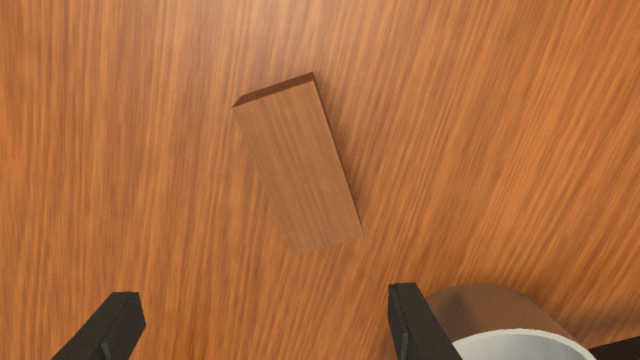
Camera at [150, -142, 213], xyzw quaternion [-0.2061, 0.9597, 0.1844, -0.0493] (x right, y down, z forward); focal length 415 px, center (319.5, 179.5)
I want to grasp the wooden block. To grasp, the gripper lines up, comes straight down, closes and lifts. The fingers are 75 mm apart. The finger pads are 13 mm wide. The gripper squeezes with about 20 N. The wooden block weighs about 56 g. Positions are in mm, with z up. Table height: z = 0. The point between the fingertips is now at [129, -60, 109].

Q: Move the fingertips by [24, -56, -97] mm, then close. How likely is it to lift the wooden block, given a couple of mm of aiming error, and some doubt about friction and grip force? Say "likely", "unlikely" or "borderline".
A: unlikely
